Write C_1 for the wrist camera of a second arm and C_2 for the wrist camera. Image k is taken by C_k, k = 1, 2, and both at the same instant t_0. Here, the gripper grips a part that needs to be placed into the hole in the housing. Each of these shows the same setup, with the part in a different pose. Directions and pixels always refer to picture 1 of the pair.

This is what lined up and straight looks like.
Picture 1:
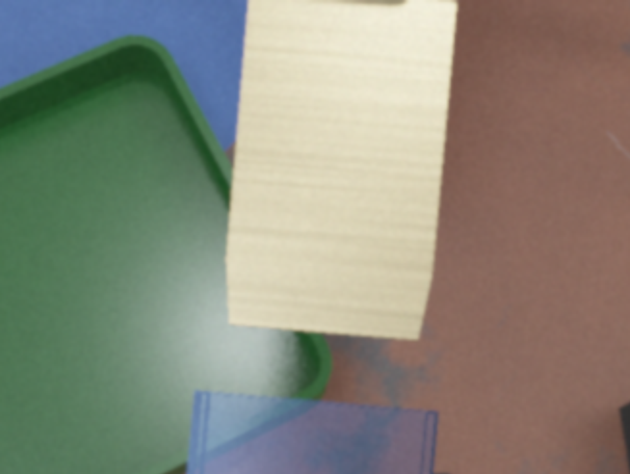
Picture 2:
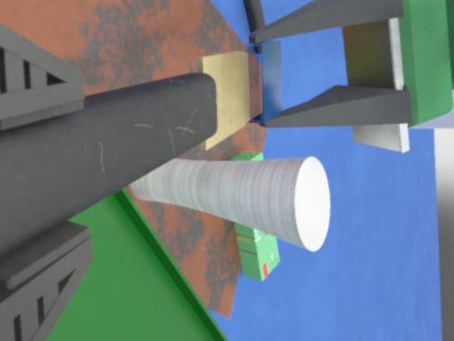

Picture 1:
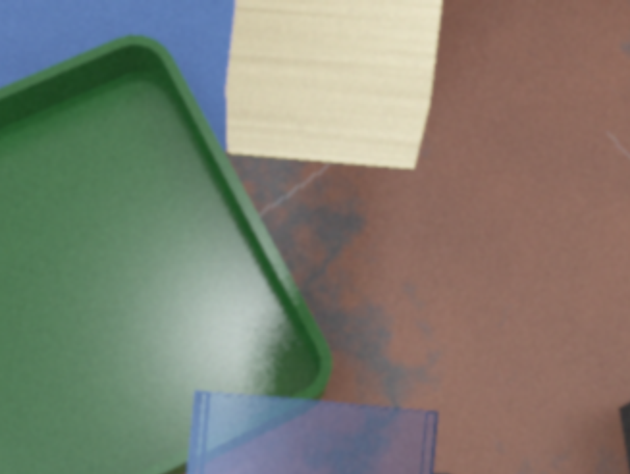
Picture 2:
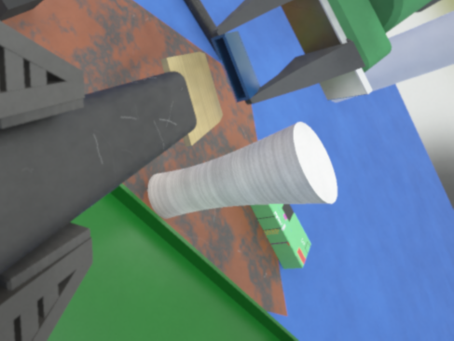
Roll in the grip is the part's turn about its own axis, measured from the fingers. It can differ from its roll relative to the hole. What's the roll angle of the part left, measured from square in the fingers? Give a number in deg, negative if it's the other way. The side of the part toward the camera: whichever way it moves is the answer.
-14

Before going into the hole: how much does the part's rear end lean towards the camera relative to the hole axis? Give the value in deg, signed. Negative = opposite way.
+1

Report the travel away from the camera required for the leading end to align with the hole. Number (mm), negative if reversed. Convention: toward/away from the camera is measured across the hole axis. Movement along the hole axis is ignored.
-0.8

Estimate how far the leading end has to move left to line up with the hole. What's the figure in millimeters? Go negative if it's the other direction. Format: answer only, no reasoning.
-2.3

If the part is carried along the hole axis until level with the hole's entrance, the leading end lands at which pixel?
[299, 400]

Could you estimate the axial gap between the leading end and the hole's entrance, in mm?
30.2
